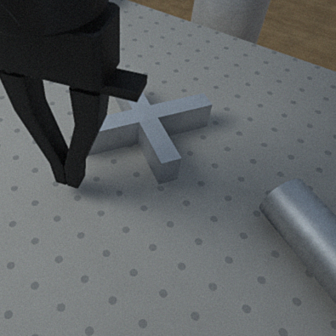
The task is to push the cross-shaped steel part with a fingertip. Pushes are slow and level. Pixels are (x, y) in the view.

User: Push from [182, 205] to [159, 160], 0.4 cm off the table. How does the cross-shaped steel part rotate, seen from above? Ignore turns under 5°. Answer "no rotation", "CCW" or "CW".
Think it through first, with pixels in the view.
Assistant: In the view, it goes mostly up.
The center of mass is at [144, 124]. Projected to the push's height, it's at [143, 131].
The push's line passes through the center of mass.
Pushing up, through the center of mass, slides it with almost no turn.
Answer: no rotation
